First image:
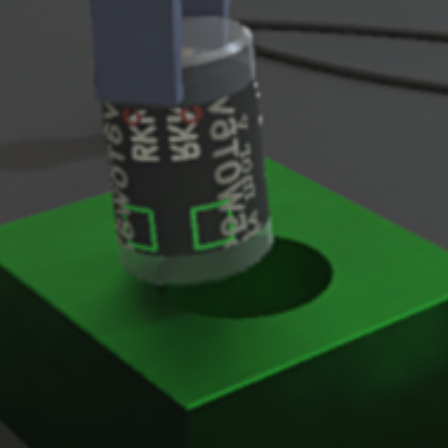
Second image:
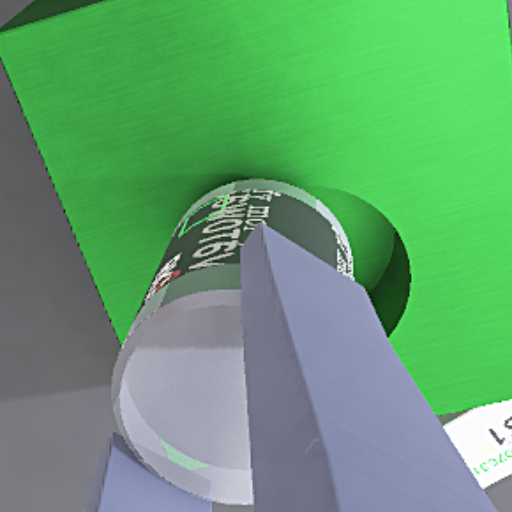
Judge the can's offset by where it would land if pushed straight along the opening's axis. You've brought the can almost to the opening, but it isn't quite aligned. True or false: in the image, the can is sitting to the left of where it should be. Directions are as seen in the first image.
True
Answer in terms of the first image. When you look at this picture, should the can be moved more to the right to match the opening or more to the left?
right
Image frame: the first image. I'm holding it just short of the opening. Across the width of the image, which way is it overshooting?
To the left.
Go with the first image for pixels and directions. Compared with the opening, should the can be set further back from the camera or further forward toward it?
Further forward
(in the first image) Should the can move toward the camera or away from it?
toward
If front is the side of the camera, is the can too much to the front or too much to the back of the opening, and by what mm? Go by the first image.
Too much to the back, 3.8 mm.
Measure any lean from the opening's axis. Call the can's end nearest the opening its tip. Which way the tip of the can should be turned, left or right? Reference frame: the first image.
It should be turned to the left.
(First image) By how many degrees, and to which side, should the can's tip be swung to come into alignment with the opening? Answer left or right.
5 degrees, left
